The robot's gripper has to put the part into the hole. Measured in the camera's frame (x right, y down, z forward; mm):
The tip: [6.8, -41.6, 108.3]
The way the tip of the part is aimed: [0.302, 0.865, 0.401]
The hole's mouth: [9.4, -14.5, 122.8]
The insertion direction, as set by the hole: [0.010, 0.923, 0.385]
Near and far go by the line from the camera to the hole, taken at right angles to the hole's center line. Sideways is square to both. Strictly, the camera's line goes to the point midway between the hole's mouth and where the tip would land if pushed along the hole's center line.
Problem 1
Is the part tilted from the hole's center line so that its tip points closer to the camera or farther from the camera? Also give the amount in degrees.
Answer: farther, 3 deg
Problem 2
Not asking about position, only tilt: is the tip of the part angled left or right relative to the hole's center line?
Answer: right
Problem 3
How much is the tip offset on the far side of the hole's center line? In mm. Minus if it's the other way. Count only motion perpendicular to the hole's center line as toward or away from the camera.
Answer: -3
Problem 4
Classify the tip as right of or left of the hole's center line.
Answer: left
